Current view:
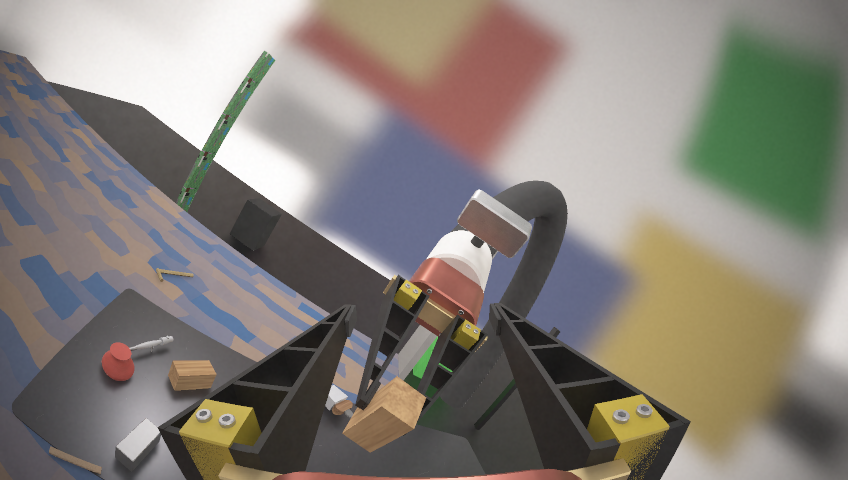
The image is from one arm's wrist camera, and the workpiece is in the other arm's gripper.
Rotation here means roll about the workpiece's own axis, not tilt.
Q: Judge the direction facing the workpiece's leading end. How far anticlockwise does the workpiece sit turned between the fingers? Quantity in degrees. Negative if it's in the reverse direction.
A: -7

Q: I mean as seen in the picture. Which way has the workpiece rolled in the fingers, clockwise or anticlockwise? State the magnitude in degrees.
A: Clockwise, 7°

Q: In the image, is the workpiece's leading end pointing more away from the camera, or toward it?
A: Toward

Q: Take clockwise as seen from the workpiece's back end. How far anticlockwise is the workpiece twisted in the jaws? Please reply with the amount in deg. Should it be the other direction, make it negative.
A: 7
